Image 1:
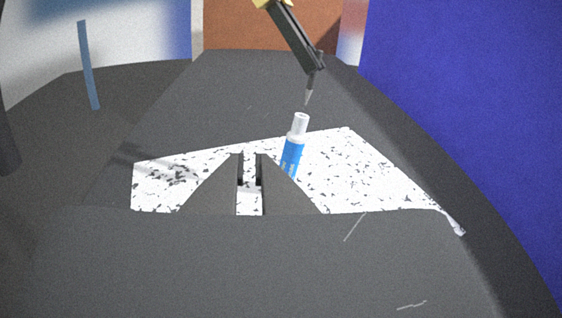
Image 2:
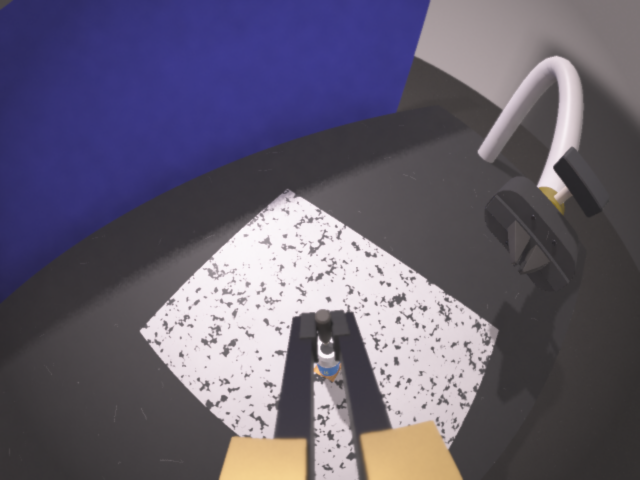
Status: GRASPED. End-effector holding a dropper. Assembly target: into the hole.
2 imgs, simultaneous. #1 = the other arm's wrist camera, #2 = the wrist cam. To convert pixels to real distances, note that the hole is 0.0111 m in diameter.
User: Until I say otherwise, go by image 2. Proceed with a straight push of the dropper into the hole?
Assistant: Yes. It's lined up and straight, so slide it straight in.
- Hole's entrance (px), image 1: (302, 115)
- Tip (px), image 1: (305, 105)
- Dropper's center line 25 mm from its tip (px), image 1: (310, 83)
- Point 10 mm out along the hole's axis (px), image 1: (304, 107)
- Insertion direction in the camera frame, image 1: [-0.21, 0.84, 0.49]
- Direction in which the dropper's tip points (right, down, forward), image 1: [-0.22, 0.85, 0.49]
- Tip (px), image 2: (326, 344)
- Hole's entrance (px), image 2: (327, 347)
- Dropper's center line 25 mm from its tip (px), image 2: (325, 335)
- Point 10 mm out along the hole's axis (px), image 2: (327, 345)
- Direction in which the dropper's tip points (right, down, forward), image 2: [0.05, 0.60, 0.80]
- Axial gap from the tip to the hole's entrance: 12 mm
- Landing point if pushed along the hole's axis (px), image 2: (326, 347)
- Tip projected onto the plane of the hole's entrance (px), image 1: (302, 115)
